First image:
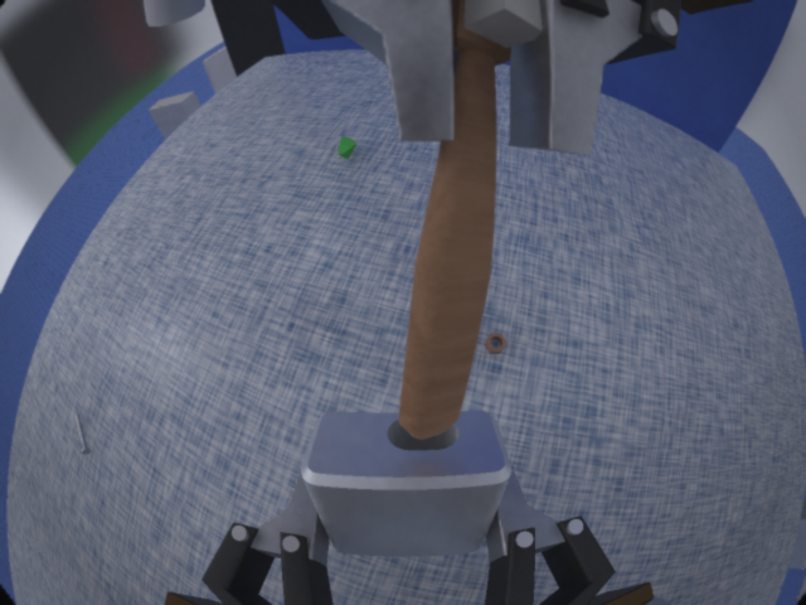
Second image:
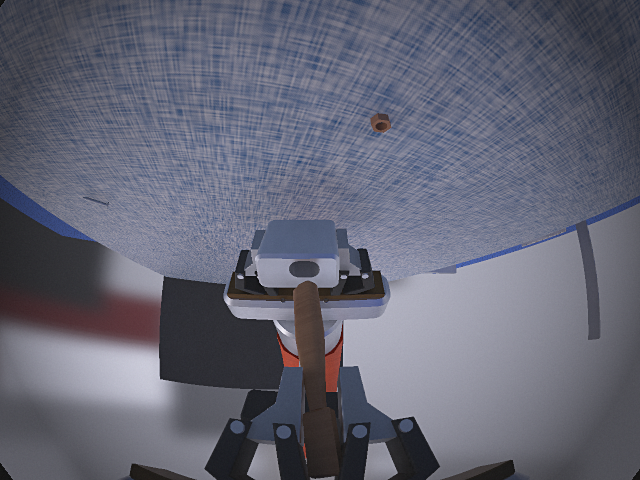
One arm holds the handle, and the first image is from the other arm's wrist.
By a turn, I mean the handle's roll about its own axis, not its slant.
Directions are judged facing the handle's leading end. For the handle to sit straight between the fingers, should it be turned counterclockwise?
Yes
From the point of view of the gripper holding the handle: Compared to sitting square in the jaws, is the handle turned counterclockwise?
Yes
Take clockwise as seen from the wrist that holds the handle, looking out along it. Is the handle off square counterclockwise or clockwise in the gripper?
Counterclockwise
